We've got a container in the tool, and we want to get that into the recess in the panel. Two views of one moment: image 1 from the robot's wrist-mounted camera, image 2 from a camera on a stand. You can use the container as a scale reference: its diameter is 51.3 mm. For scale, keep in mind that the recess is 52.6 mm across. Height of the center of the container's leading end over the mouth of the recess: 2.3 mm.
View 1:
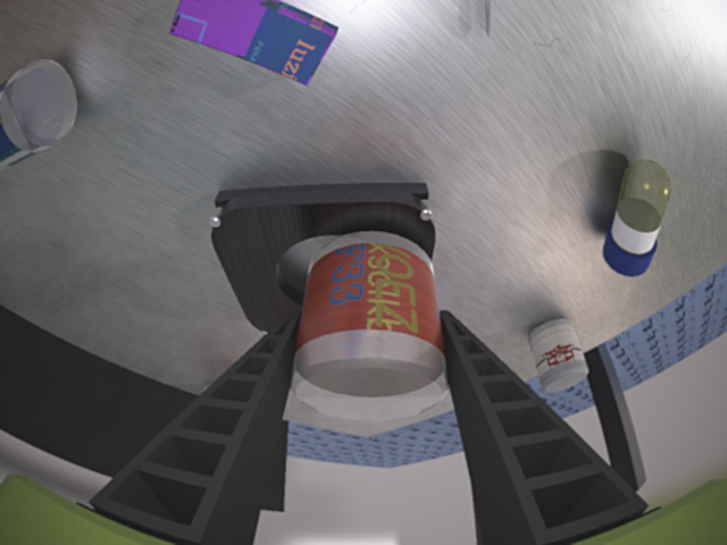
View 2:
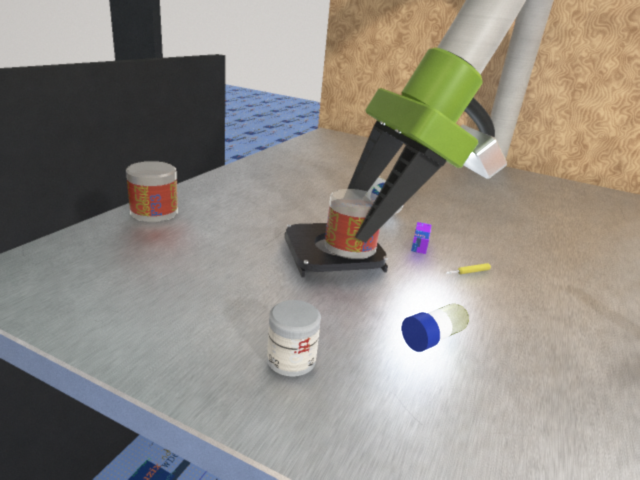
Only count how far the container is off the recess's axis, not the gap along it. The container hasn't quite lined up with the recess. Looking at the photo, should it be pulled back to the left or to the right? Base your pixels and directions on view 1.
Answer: It should be pulled back to the left.
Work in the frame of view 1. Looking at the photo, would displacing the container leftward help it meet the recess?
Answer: Yes
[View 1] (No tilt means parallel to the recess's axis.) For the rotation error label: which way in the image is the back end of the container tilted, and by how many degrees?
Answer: Left, 2.7°
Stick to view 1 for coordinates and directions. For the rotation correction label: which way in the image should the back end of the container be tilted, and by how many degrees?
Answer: Right, 2.7°
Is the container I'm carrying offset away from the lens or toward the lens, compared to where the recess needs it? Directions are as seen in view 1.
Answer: It's offset toward the lens.
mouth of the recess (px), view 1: (336, 280)
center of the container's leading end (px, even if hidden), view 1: (371, 275)
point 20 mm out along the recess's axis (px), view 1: (334, 319)
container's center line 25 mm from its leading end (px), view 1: (370, 325)
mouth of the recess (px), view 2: (339, 243)
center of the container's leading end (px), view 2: (349, 248)
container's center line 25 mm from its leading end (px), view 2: (353, 224)
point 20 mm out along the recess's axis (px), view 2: (342, 225)
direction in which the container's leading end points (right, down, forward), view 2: [-0.11, 0.91, 0.40]
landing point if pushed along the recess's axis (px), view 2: (349, 250)
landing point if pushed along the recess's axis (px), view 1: (370, 271)
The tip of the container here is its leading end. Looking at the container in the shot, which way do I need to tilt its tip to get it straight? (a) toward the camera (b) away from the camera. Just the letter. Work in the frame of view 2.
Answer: b
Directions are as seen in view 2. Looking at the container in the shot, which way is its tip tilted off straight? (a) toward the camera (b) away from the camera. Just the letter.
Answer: a
